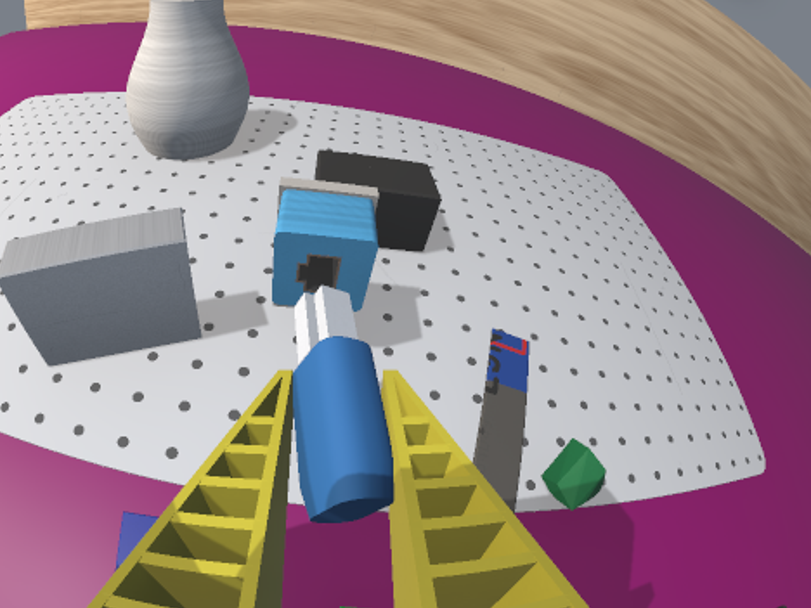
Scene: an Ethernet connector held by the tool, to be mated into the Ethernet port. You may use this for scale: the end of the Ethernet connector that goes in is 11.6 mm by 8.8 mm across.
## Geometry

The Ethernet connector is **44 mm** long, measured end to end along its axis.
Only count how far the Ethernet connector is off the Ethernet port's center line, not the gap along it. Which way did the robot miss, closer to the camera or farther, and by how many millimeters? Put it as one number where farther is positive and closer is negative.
-8 mm
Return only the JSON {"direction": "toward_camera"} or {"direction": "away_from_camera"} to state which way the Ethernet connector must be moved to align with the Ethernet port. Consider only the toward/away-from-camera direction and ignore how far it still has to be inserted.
{"direction": "away_from_camera"}
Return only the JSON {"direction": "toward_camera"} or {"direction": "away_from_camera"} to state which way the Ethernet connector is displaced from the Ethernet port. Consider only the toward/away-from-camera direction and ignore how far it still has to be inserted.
{"direction": "toward_camera"}
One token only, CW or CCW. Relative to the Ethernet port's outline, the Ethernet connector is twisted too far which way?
CW
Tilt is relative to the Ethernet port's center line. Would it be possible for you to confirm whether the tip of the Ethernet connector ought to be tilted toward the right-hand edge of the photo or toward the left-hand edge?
It ought to be tilted toward the right-hand edge.
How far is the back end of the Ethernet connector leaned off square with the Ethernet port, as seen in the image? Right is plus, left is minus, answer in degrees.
7°
